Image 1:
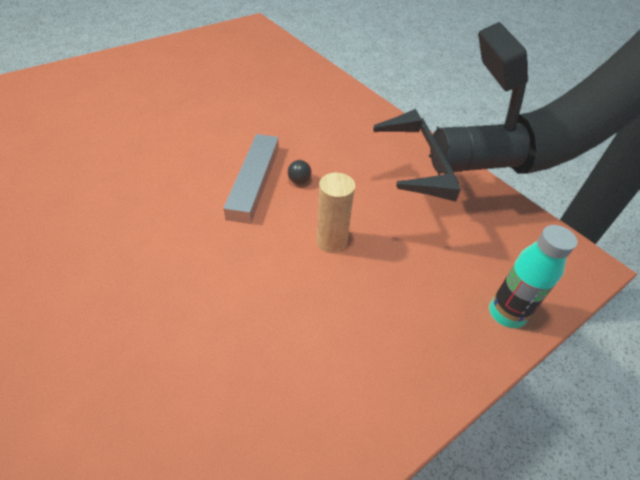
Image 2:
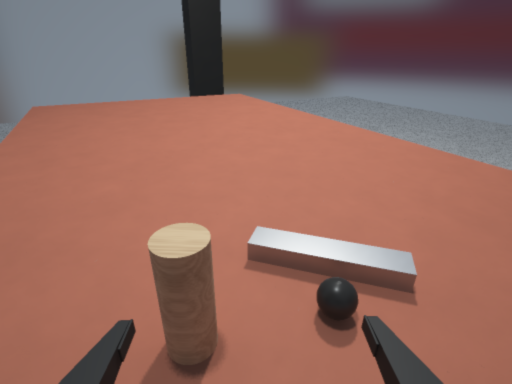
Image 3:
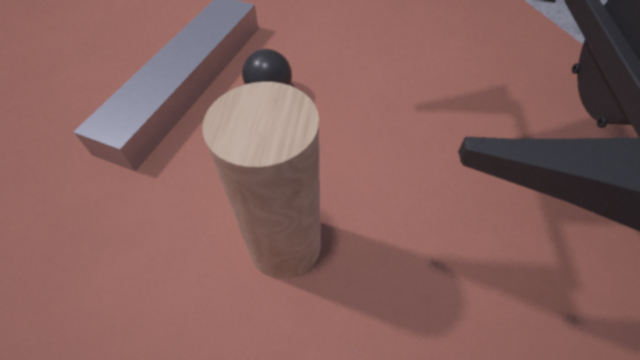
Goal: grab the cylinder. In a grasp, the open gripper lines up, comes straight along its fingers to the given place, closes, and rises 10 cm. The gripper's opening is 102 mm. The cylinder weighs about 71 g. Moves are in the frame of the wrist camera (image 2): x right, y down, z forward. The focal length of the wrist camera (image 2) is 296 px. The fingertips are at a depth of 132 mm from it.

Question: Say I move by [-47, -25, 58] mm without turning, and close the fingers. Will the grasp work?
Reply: Yes.
